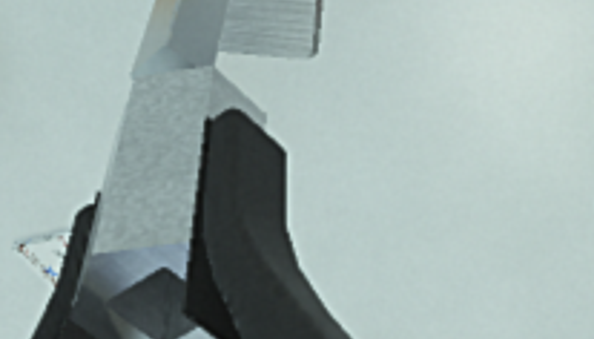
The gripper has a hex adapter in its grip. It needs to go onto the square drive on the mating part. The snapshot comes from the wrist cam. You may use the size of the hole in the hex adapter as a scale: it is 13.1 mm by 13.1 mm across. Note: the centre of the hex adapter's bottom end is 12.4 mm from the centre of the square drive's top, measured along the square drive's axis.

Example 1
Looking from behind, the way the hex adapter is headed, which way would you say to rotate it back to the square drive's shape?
Counterclockwise.

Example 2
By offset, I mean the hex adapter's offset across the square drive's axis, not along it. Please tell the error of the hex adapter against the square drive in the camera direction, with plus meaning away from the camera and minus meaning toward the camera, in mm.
-2 mm

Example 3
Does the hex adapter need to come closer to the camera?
No.

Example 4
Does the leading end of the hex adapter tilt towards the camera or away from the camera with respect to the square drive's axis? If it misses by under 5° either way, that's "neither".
away

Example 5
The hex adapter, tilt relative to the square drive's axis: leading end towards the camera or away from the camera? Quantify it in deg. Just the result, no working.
away, 7°

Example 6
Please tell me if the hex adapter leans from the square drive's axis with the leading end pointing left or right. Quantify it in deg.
left, 3°

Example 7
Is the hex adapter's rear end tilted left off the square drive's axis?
no

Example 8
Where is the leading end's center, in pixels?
(190,123)

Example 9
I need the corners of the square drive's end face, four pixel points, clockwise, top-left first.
(127,76), (164,44), (214,78), (176,109)

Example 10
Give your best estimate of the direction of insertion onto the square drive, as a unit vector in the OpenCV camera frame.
[0.11, -0.58, 0.81]

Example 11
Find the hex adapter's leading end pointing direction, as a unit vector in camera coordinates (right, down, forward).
[0.02, -0.49, 0.87]

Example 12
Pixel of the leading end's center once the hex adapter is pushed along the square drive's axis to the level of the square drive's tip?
(200,78)

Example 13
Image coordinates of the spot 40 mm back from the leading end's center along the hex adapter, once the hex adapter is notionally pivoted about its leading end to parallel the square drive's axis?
(144,313)

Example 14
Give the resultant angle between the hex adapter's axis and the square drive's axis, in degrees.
8°

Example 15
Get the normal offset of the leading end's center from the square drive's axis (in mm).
6 mm
